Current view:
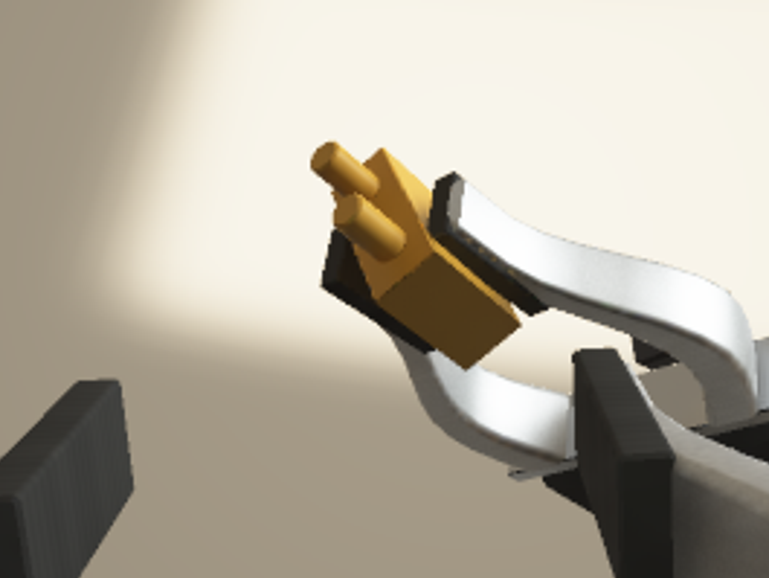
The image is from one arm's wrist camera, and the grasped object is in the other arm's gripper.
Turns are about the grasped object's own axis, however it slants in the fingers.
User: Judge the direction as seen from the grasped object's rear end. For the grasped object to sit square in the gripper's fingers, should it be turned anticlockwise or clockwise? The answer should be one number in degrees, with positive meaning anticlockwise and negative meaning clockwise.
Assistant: +30

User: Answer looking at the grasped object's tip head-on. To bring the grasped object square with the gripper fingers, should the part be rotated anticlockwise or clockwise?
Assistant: Clockwise
